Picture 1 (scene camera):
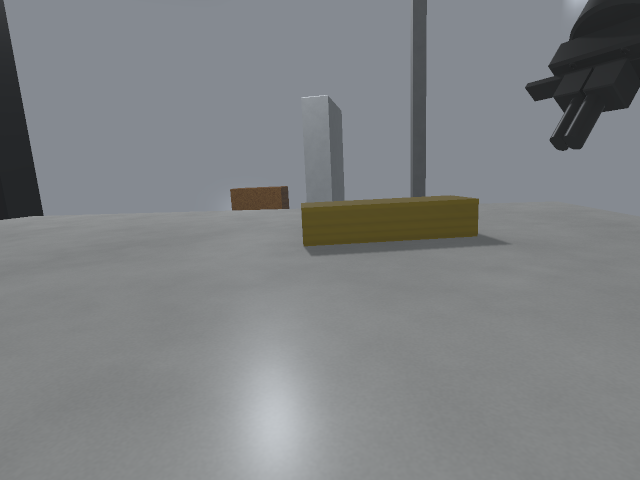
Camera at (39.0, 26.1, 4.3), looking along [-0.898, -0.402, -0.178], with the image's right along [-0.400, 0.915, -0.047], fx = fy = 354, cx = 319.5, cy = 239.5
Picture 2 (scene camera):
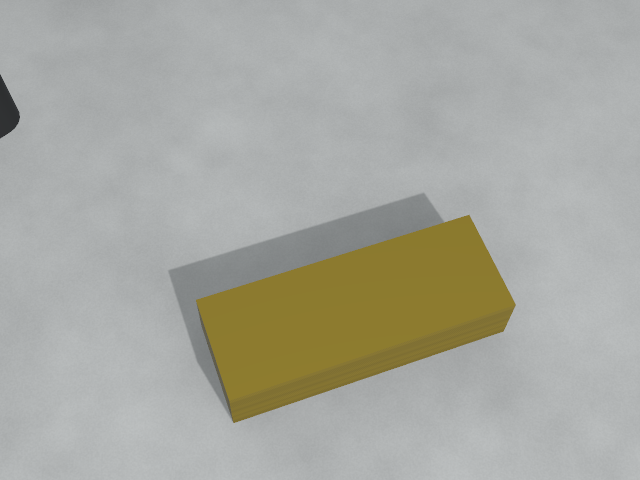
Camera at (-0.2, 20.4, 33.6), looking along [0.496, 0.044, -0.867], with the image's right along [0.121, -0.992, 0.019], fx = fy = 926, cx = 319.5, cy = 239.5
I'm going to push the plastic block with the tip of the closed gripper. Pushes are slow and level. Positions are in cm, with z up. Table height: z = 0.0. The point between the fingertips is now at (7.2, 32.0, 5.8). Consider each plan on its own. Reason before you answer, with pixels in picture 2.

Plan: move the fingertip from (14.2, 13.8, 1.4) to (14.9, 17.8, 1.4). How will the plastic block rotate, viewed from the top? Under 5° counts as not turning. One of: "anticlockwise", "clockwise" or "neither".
Center of mass: (354, 316)
Path: (524, 355) to (420, 327)
Looking along the push, its line passes 0.2 cm right of the center of mass.
The fingertip meets that side 54° from head-on, so it slides along it, and the force ends up right of the center of mass.
That turns it counterclockwise.
Answer: anticlockwise

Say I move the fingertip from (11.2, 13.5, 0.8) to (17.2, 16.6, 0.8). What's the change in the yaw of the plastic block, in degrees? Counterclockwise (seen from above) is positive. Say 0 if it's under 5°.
Center of mass: (354, 316)
Path: (528, 439) to (452, 283)
Looking along the push, its line passes 4.3 cm right of the center of mass.
Pushing on the right turns it counterclockwise.
Answer: 25

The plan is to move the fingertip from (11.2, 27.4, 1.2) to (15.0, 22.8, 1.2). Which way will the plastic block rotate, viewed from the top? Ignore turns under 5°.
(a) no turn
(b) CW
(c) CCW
Center of mass: (354, 316)
Path: (152, 388) to (290, 312)
Looking along the push, its line passes 1.4 cm left of the center of mass.
Pushing on the left turns it clockwise.
Answer: b
